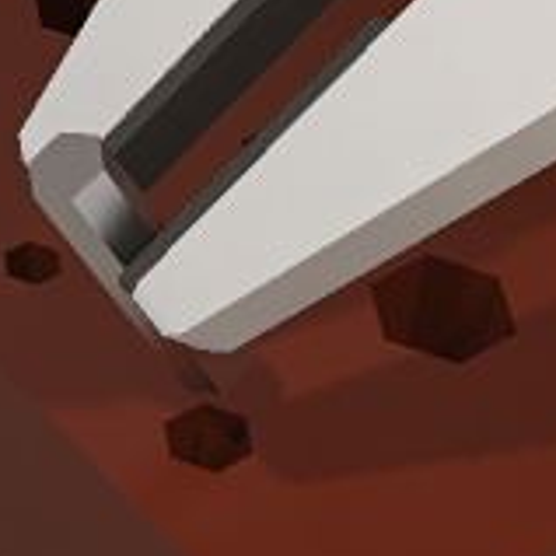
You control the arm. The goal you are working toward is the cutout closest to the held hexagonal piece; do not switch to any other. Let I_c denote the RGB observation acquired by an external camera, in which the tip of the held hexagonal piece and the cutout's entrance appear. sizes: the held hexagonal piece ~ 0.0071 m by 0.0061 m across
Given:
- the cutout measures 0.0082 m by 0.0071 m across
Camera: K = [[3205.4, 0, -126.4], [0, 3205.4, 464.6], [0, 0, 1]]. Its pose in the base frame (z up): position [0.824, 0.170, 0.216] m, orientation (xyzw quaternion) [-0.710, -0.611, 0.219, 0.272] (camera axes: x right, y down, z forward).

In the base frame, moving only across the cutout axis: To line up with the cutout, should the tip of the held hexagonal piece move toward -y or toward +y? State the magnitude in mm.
-y, 0.4 mm

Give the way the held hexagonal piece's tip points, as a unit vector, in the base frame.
[-0.06, 0.50, -0.87]

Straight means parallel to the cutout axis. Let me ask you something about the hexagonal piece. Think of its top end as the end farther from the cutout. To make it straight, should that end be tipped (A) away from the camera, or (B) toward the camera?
A

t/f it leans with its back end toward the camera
true

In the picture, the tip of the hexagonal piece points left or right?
right

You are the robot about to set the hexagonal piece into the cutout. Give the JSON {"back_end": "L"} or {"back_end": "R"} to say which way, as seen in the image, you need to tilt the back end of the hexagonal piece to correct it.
{"back_end": "R"}

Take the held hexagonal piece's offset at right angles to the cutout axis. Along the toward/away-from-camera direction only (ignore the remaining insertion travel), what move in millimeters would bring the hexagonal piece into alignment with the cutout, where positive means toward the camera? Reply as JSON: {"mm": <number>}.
{"mm": 2.4}

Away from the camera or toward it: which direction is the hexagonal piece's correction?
Toward the camera.

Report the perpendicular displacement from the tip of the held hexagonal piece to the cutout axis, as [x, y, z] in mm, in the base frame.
[2.4, -0.4, 0.0]
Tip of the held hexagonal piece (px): (215, 360)
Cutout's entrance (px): (209, 435)
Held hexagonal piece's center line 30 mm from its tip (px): (71, 172)
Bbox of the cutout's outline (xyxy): [166, 402, 252, 469]
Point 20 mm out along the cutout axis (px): (233, 275)
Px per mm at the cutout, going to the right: 11.5
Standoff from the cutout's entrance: 6.9 mm
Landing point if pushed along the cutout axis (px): (207, 414)
